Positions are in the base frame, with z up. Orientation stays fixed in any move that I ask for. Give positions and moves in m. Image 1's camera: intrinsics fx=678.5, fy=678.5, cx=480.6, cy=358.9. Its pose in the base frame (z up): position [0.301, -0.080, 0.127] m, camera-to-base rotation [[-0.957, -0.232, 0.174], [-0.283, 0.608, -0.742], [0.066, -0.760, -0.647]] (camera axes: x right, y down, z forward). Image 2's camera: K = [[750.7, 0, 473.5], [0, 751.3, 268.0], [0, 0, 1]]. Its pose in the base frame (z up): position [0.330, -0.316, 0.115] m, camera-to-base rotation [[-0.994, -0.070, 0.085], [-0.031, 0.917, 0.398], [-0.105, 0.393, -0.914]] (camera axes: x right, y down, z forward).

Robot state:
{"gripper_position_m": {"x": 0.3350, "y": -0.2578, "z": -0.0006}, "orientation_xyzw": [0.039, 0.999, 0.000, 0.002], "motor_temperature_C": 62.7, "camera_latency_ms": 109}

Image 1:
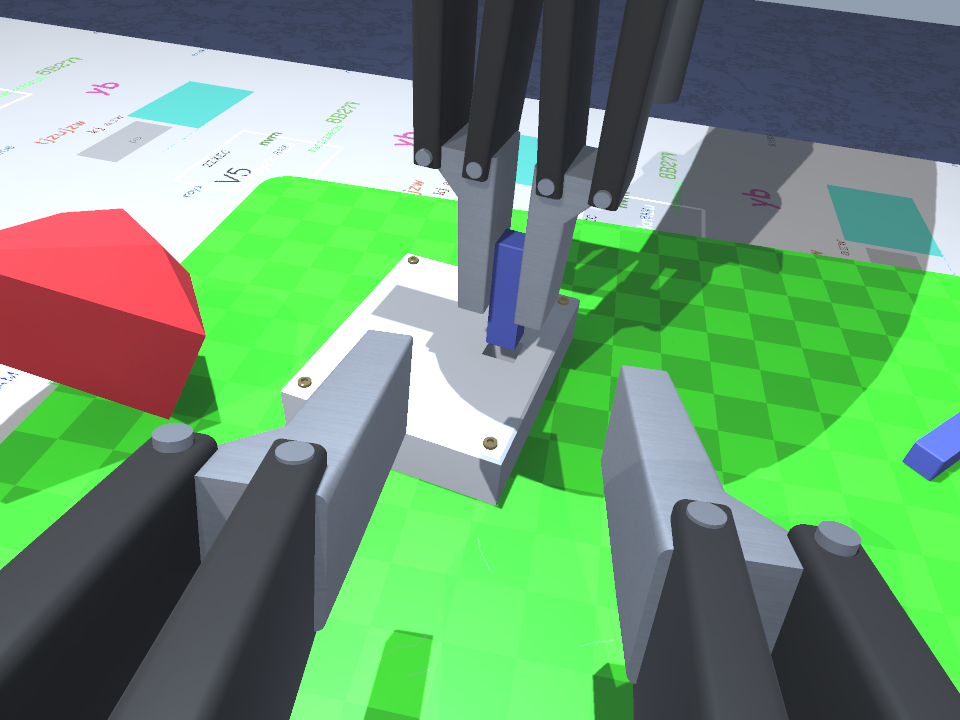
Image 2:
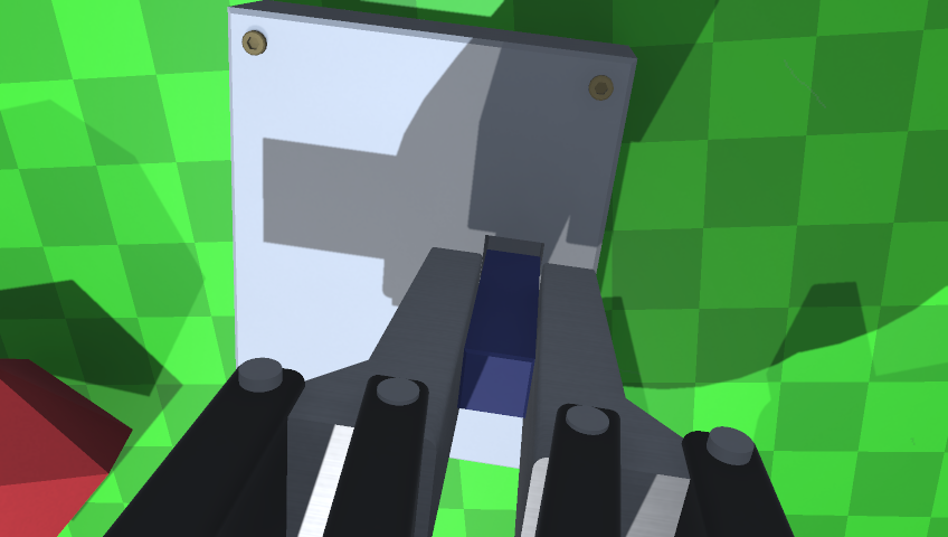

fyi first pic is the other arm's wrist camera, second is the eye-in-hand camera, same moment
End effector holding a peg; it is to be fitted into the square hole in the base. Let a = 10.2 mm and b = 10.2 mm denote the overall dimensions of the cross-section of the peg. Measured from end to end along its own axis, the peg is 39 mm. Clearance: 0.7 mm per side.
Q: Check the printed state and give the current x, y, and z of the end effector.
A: {"x": 0.3350, "y": -0.2578, "z": -0.0006}
